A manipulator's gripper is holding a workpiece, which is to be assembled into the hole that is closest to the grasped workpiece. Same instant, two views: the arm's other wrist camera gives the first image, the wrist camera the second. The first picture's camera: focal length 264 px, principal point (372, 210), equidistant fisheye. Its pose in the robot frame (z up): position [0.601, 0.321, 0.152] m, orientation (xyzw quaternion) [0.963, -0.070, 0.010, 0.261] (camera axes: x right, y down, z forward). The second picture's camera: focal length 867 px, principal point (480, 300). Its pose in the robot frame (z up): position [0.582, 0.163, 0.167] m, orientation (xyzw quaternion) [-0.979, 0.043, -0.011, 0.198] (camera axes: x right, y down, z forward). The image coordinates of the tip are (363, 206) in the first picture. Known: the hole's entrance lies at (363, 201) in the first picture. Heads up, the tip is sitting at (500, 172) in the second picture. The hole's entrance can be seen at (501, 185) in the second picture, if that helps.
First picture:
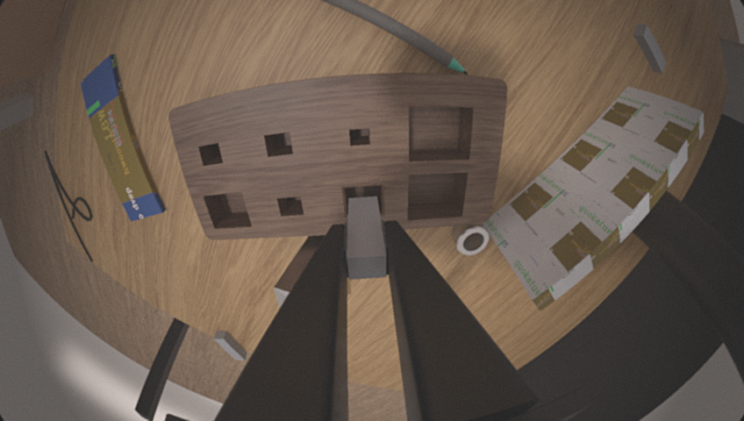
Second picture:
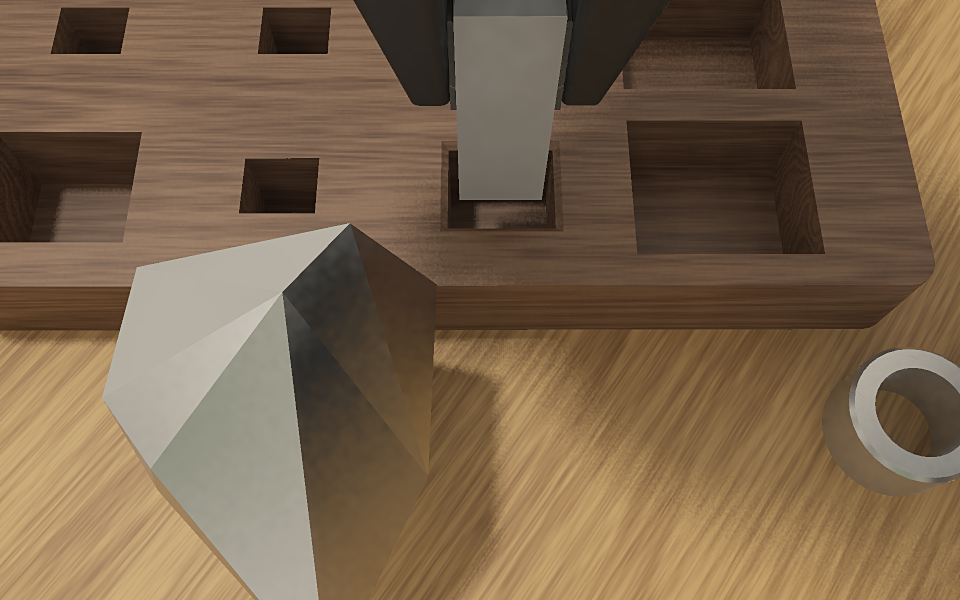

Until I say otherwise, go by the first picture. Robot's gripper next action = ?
It's lined up and straight, so push it straight in.
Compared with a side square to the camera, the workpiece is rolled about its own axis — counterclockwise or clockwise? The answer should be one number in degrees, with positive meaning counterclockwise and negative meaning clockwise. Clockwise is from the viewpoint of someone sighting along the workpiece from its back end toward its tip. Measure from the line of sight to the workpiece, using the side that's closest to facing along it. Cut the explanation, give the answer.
+0.6
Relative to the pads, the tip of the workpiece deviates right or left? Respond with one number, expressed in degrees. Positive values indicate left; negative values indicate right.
+0.1
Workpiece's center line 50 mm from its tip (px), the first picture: (367, 267)
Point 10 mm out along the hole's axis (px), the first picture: (364, 210)
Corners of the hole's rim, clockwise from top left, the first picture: (344, 189), (381, 186), (382, 213), (347, 216)
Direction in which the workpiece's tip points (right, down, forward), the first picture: [-0.06, -0.50, 0.86]
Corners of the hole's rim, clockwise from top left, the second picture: (448, 146), (553, 146), (556, 225), (447, 225)
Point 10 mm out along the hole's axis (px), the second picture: (502, 157)
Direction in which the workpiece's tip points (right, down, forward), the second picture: [-0.01, 0.39, 0.92]
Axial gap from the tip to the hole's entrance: 5 mm
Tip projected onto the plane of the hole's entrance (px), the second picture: (499, 186)
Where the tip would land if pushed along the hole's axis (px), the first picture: (363, 202)
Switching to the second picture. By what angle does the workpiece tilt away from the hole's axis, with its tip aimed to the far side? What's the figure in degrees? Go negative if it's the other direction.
0.0
